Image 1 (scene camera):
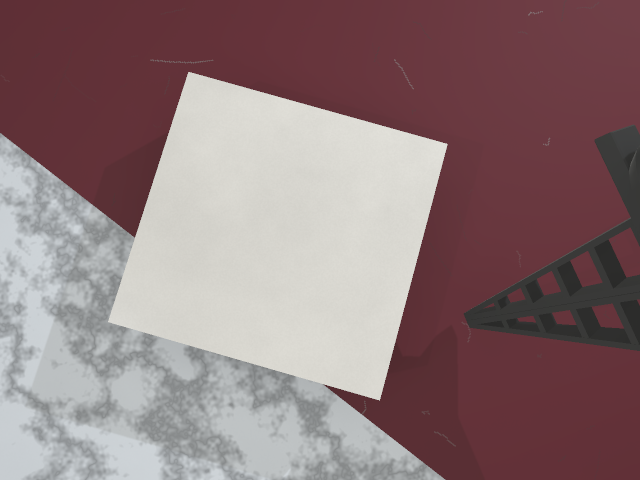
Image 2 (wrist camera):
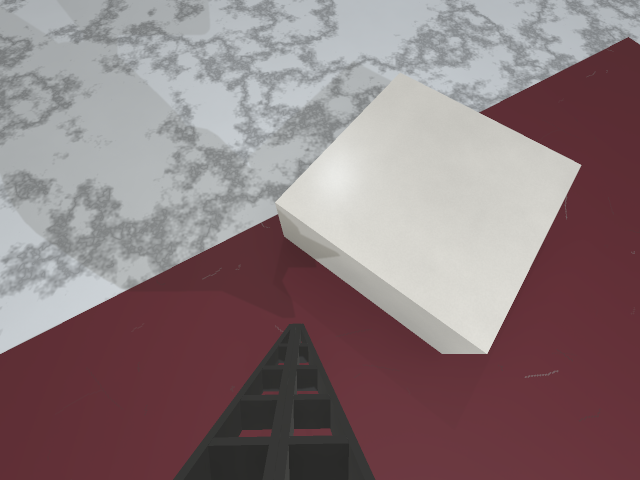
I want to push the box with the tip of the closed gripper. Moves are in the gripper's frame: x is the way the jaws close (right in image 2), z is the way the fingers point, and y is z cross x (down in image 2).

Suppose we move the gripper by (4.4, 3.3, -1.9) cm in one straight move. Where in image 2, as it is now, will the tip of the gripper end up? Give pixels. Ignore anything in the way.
(385, 411)

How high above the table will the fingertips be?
0.9 cm

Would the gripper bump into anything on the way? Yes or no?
No

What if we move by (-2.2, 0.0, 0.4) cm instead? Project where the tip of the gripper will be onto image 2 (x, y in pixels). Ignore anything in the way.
(256, 326)
